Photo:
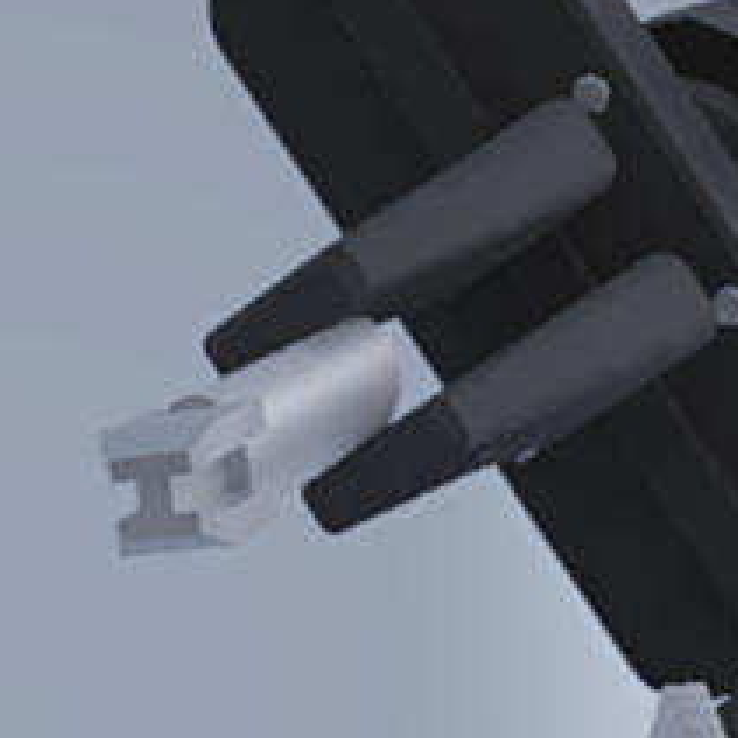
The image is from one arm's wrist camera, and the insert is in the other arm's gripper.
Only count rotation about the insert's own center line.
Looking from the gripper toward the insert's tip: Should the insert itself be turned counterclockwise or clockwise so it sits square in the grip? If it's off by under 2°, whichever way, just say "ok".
Clockwise
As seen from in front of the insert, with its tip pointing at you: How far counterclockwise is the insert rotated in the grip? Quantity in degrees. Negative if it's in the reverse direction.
-26
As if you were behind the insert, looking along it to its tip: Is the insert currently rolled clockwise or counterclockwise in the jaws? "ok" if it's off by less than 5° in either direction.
Counterclockwise
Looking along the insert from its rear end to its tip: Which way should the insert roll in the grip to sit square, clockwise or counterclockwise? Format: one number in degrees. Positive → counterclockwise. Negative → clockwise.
-26
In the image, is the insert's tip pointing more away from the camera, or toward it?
Toward
